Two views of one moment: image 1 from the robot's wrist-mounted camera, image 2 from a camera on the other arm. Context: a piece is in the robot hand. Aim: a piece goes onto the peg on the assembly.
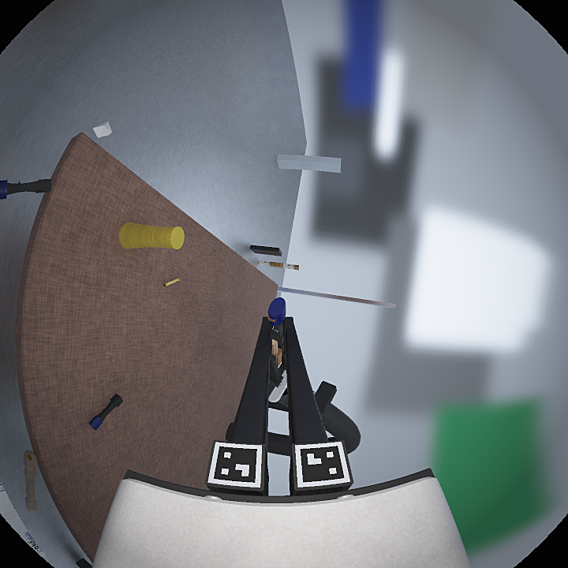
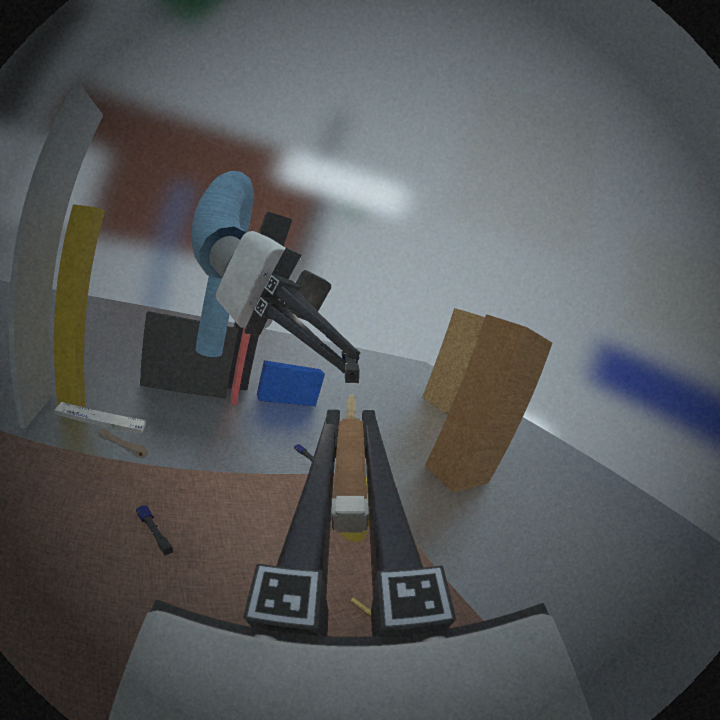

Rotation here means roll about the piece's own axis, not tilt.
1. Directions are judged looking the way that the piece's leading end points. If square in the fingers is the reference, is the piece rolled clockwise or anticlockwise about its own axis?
clockwise
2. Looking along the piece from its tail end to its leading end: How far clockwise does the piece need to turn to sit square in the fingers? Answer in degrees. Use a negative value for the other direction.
-27
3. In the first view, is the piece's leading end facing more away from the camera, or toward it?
away
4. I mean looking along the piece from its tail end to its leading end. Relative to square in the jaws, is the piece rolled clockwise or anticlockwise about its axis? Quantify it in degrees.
clockwise, 27°
